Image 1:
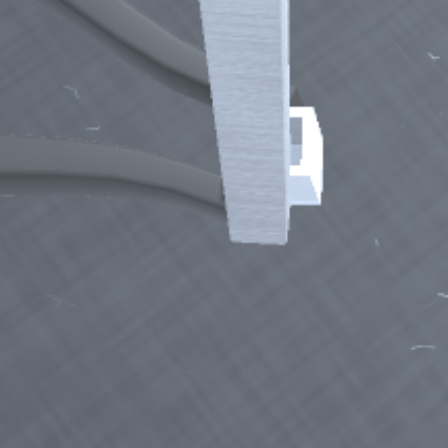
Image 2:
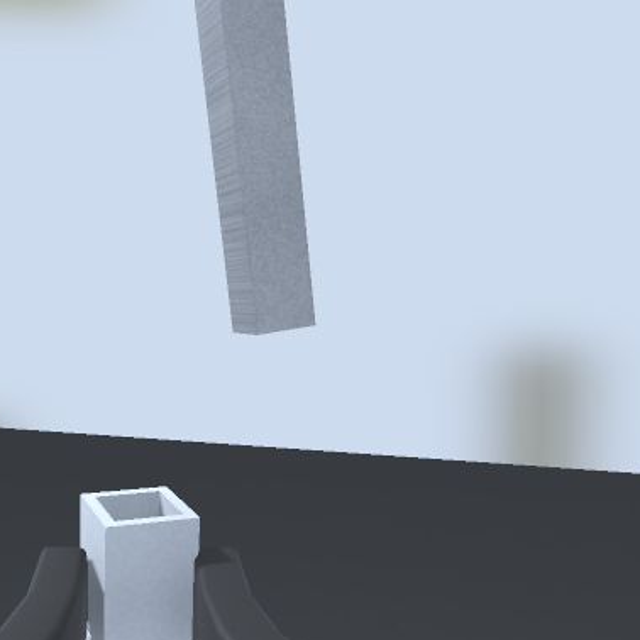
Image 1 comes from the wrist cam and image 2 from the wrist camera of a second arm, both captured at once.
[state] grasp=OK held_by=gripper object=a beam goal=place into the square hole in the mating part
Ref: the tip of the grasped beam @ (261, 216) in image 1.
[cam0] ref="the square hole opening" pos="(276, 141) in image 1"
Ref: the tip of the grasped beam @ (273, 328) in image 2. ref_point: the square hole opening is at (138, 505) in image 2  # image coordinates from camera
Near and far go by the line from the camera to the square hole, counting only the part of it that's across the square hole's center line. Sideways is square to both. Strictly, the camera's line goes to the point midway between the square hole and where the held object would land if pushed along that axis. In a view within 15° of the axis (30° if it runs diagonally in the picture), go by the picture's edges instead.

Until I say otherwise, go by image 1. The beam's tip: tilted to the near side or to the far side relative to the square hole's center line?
near side
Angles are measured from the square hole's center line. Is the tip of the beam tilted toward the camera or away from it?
toward
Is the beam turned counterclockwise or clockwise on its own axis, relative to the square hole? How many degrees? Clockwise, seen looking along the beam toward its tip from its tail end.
2 degrees clockwise
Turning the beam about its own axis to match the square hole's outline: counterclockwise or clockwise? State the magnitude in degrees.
2 degrees counterclockwise
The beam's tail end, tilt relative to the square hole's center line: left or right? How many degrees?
9 degrees right
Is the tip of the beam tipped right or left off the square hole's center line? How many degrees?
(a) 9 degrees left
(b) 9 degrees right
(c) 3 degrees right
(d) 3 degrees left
a
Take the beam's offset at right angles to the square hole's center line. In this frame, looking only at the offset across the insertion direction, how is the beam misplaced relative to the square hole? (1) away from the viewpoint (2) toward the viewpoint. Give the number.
2
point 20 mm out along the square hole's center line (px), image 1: (262, 109)
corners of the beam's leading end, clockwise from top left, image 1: (235, 188), (291, 192), (286, 244), (229, 241)
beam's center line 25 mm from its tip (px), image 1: (256, 159)
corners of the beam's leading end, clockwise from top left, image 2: (231, 332), (287, 323), (317, 325), (257, 335)
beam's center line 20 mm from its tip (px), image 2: (259, 198)
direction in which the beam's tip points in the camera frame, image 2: [0.13, 0.98, 0.17]
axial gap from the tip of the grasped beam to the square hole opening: 26.5 mm
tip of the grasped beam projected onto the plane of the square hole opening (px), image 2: (263, 489)
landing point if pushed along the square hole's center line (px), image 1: (279, 249)
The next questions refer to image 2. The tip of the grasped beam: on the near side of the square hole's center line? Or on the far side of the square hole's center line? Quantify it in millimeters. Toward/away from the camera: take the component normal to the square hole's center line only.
10.4 mm to the far side
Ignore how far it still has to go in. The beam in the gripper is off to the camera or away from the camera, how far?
Away from the camera, 10.4 mm.
